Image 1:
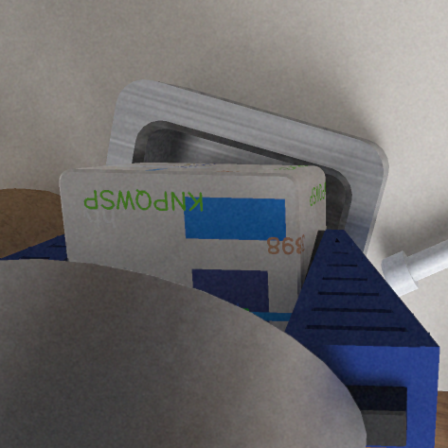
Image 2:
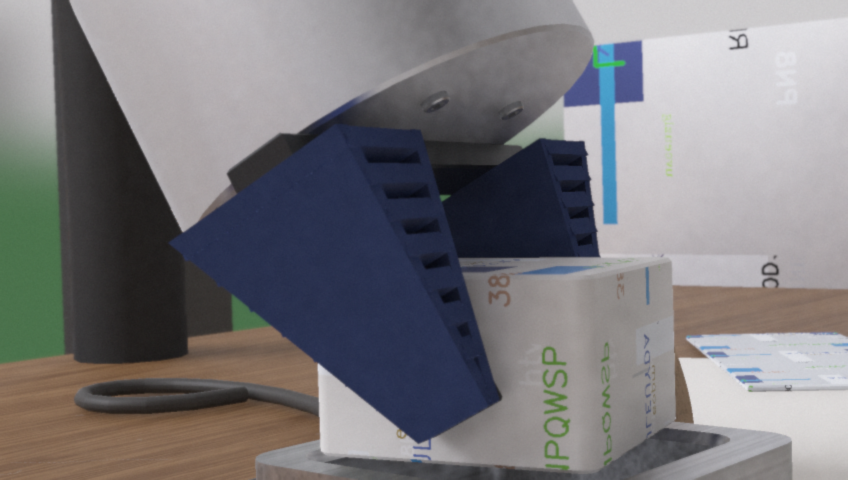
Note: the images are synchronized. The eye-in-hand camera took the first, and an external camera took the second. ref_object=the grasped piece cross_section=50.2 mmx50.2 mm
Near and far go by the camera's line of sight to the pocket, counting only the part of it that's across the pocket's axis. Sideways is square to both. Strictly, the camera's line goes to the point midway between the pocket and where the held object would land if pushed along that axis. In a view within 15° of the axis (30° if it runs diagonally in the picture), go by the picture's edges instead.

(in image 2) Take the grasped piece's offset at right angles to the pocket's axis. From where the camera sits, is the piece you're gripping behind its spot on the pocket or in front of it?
In front

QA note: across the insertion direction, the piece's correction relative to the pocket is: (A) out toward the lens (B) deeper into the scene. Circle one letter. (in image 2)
B

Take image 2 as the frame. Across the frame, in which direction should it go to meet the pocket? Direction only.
right

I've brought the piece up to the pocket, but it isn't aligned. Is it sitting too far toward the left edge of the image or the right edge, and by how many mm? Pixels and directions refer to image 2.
The left edge, 2 mm

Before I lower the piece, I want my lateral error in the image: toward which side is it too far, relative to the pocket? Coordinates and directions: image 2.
The left.
